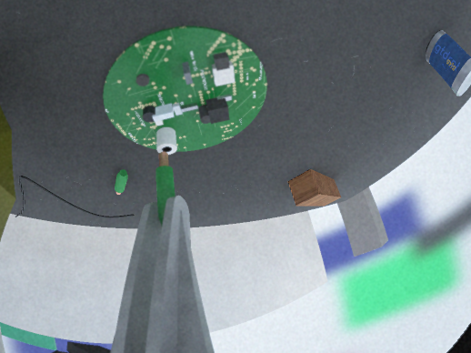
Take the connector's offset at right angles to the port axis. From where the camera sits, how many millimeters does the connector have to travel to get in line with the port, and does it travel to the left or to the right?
2.3 mm, to the right
